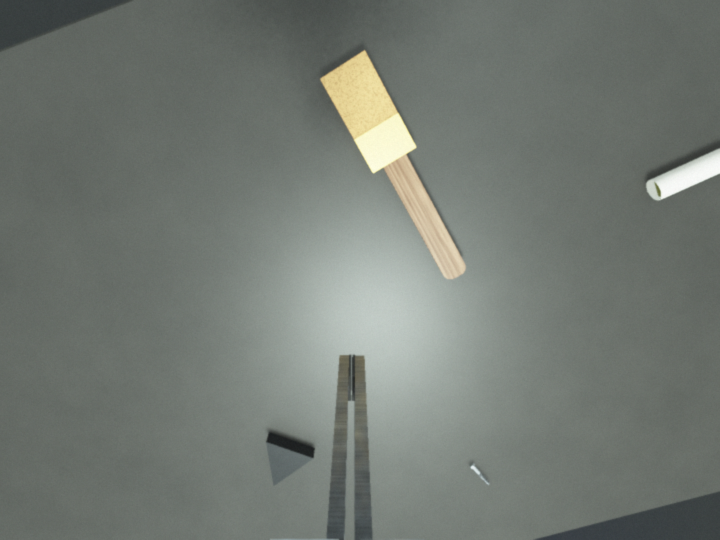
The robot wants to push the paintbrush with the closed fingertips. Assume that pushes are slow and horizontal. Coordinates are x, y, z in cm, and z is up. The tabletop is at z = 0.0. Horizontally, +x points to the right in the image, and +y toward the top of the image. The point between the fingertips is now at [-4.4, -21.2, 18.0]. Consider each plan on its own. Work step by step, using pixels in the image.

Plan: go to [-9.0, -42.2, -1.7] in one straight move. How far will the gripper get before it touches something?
Path of the gripper's tip: [351, 365] to [305, 461]
Height above the table: 18.0 cm to -1.7 cm
After 24.7 cm, a finger hits the triangular block at [307, 460].
Answer: About 24.7 cm

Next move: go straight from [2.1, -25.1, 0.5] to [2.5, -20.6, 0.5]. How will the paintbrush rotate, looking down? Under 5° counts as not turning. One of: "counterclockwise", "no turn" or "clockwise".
Center of mass: [395, 162]
Path: [436, 298] to [443, 243]
Looking along the push, its line passes 4.3 cm right of the center of mass.
Pushing on the right turns it counterclockwise.
Answer: counterclockwise

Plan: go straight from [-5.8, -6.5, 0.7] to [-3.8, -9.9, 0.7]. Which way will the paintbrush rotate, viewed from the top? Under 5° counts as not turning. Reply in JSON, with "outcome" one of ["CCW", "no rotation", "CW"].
Center of mass: [395, 162]
Path: [330, 35] to [361, 91]
Looking along the push, its line passes 0.3 cm left of the center of mass.
That leaves almost no lever to turn it.
Answer: {"outcome": "no rotation"}

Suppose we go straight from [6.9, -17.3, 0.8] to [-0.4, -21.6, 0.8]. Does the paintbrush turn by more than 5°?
Center of mass: [395, 162]
Path: [506, 200] to [405, 257]
Looking along the push, its line passes 6.5 cm left of the center of mass.
Pushing on the left turns it clockwise.
Answer: Yes

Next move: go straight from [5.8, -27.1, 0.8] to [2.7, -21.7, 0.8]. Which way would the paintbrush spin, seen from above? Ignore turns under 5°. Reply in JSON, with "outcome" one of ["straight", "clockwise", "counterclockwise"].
Center of mass: [395, 162]
Path: [482, 323] to [447, 258]
The line of the push goes through the center of mass.
That leaves almost no lever to turn it.
Answer: {"outcome": "straight"}
